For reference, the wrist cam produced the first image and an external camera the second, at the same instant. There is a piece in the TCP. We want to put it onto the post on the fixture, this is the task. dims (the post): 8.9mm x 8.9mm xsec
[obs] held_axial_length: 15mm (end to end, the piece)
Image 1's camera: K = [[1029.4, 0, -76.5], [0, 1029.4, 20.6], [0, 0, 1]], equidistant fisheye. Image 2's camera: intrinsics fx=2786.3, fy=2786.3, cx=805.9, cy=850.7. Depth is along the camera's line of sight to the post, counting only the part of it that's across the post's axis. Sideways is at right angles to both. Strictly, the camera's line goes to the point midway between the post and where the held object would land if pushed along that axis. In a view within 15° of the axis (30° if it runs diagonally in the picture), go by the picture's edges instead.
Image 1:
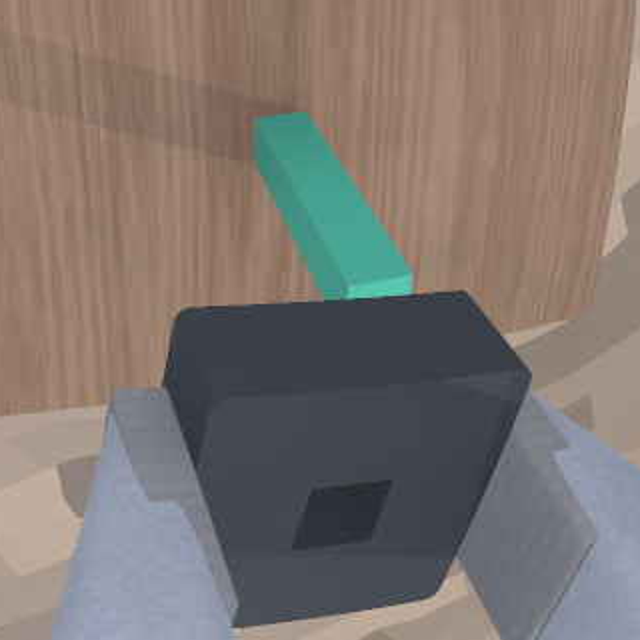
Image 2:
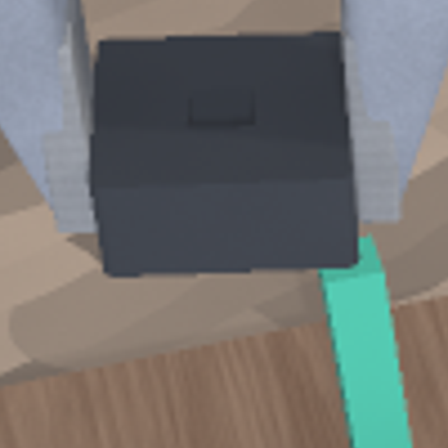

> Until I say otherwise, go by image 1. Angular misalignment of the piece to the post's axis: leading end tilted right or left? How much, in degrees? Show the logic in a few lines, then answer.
Leading end at [299, 424]
10 mm back along its center line: [326, 483]
If it were straight, that would be at [321, 484]
The difference has a component of 5.5 px right
At about 9.36 px/mm, that's 5.5 / 9.36 = 0.6 mm
Its rear end leans asin(0.6 / 10) = 3° that way, so its leading end points left
Final answer: Left, 3 degrees
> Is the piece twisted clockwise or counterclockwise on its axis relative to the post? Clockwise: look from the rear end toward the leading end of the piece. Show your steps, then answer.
Across its leading end, its midline runs from [151, 434] to [431, 410]
Matched to the post, that would run from [149, 454] to [436, 390]
So it's rolled about 10° clockwise
Final answer: Clockwise
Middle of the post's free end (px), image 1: [378, 309]
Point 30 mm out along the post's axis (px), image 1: [462, 467]
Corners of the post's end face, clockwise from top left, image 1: [347, 286], [412, 274], [406, 330], [343, 342]
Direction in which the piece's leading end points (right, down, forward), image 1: [-0.02, -0.32, 0.95]
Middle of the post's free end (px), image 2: [348, 259]
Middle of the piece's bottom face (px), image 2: [233, 197]
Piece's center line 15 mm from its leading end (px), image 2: [221, 108]
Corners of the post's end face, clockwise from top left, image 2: [313, 247], [371, 235], [383, 271], [324, 283]
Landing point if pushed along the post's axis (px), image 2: [251, 287]
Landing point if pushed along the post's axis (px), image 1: [267, 340]
